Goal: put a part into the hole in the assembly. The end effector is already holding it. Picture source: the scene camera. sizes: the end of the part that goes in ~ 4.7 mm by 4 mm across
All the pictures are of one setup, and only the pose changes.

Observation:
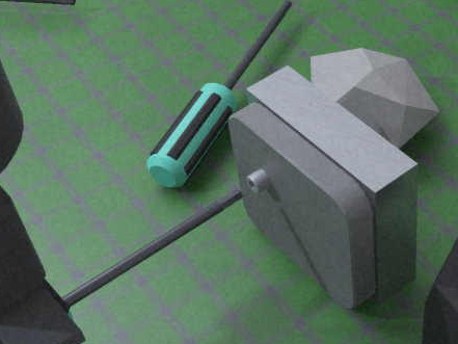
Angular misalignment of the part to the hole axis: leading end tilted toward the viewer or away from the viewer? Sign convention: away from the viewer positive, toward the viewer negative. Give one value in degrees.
0.0

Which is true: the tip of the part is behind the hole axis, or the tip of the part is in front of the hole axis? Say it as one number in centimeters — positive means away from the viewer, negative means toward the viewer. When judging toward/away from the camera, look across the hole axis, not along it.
0.0

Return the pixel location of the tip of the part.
(239, 193)

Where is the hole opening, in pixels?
(252, 185)

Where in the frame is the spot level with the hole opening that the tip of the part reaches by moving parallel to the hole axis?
(252, 185)

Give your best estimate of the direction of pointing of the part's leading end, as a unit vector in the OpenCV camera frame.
[0.73, -0.52, 0.44]

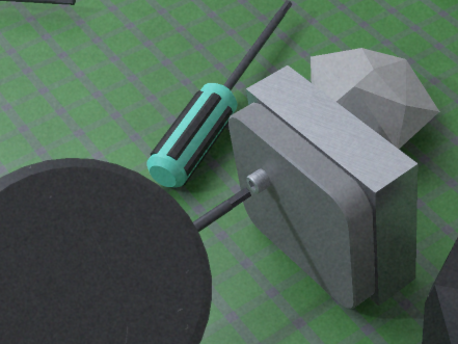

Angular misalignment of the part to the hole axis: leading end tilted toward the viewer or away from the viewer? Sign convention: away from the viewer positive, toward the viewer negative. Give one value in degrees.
1.6

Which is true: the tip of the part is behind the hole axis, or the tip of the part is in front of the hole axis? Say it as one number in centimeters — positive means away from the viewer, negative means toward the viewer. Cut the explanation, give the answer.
0.1

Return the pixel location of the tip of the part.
(248, 191)

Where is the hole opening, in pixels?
(252, 185)

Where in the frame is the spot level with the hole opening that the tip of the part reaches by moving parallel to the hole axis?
(253, 188)

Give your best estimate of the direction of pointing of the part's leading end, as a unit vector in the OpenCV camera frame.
[0.71, -0.54, 0.46]

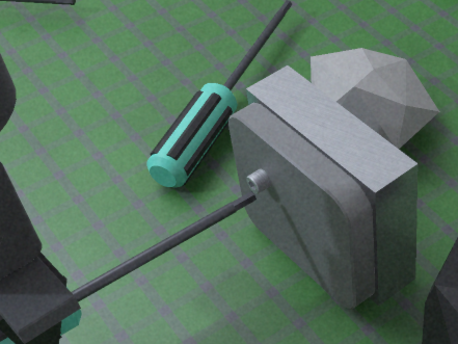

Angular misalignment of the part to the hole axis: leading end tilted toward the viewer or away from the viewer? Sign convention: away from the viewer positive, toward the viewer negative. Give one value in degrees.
-2.0

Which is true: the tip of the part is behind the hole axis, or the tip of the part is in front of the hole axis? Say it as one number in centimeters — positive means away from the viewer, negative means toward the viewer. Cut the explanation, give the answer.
-0.1

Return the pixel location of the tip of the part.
(253, 195)

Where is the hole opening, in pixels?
(252, 185)

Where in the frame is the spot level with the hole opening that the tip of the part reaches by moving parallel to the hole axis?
(258, 192)

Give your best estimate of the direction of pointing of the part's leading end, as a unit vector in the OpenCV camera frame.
[0.77, -0.48, 0.42]

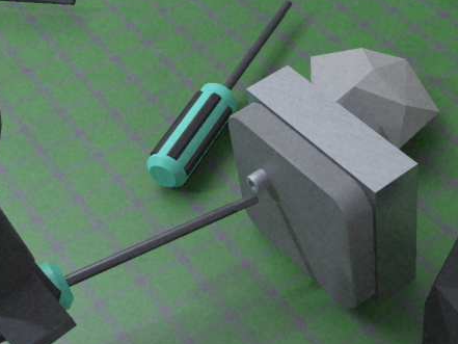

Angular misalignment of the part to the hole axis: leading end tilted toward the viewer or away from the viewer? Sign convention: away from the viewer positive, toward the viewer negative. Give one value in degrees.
-7.5

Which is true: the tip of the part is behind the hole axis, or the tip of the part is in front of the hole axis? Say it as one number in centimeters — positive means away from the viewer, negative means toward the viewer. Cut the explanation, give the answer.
0.2

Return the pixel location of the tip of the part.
(256, 197)

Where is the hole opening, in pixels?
(252, 185)

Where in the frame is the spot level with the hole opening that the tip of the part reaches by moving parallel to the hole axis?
(257, 196)

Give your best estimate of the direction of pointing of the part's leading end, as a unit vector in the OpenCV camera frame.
[0.85, -0.41, 0.33]

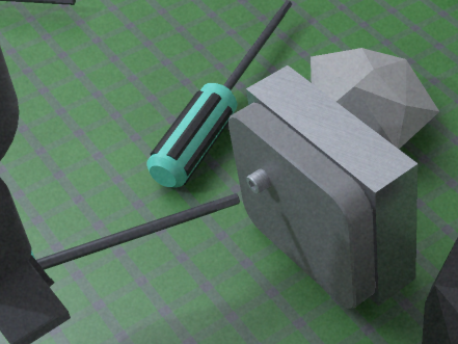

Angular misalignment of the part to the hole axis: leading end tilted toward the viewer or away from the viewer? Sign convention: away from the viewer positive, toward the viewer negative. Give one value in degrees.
-5.5

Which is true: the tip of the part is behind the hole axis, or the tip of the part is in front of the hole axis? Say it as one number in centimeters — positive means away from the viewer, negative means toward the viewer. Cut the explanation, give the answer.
0.2

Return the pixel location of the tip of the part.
(238, 198)

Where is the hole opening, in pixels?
(252, 185)

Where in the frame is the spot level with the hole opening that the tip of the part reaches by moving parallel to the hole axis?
(252, 189)

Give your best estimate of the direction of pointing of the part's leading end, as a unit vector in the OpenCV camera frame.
[0.87, -0.32, 0.37]
